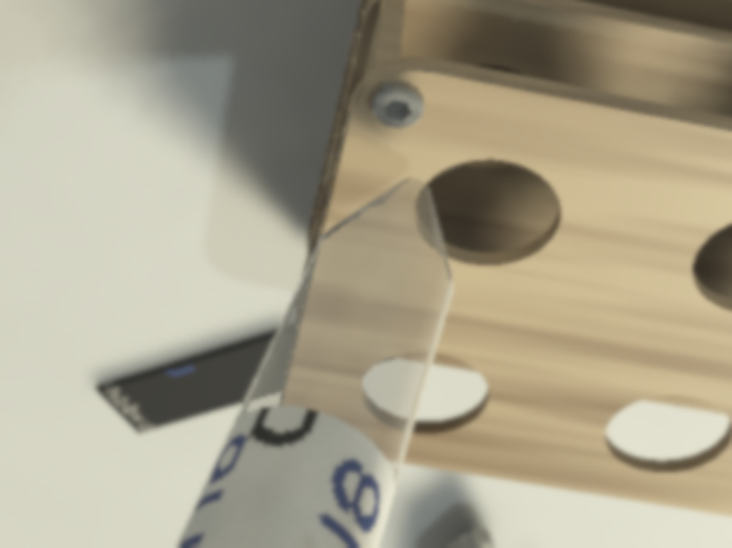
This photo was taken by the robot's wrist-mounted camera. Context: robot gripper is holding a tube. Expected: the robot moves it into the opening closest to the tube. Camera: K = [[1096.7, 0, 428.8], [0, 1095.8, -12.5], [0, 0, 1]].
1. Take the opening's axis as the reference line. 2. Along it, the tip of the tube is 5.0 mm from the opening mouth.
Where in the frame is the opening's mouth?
(487, 214)
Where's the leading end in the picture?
(414, 190)
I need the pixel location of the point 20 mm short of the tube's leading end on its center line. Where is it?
(368, 311)
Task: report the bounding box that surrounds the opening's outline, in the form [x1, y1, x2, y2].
[414, 159, 561, 265]
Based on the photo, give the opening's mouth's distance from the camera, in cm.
14.5 cm
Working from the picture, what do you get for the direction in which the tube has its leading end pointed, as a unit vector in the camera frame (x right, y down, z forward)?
[0.23, -0.49, 0.84]
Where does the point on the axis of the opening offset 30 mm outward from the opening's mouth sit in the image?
(491, 417)
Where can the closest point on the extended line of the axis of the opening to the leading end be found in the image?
(488, 243)
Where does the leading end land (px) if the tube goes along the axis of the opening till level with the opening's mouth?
(415, 162)
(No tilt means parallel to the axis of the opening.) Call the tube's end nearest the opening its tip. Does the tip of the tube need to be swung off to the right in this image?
No.
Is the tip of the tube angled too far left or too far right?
Too far right
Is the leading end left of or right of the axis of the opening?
Left
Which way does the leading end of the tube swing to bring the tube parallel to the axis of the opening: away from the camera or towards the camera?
Towards
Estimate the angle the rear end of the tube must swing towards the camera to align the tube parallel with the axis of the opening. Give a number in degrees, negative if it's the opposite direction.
-3
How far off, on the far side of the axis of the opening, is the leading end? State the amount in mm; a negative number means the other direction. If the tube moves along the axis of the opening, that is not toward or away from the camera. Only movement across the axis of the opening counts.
-8.7
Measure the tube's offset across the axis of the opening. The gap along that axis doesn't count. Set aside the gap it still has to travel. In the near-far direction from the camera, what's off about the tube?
It's too near the camera.
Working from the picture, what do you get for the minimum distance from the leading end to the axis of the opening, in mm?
12.7
